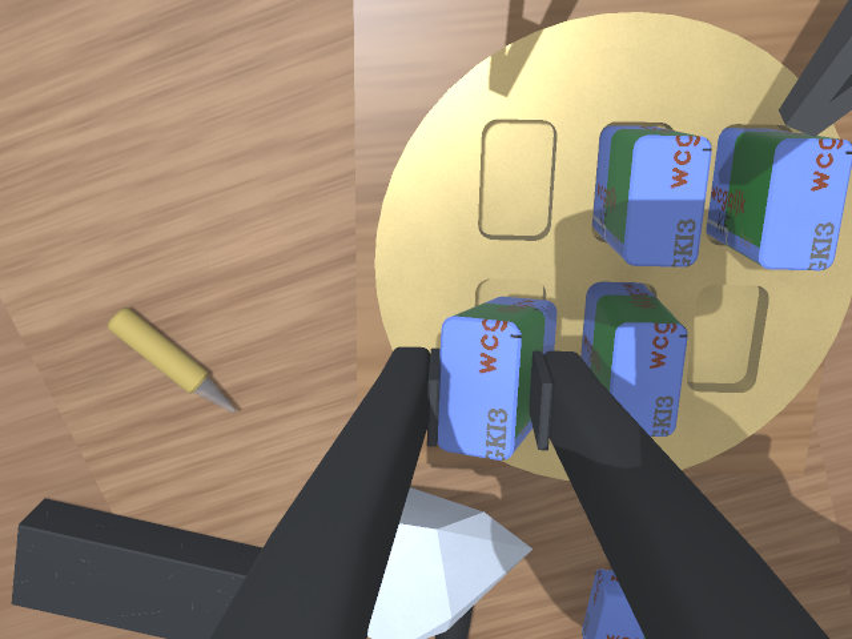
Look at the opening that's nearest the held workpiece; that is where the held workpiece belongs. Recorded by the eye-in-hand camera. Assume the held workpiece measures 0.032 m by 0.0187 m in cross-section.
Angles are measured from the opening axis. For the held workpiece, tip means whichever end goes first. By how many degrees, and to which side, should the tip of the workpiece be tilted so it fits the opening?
15° to the left

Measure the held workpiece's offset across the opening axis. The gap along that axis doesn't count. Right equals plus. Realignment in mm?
-2.2 mm

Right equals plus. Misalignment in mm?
2.2 mm

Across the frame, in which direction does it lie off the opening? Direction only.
right

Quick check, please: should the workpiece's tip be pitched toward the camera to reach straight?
Yes

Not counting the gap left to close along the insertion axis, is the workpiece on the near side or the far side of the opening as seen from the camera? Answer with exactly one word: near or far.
near
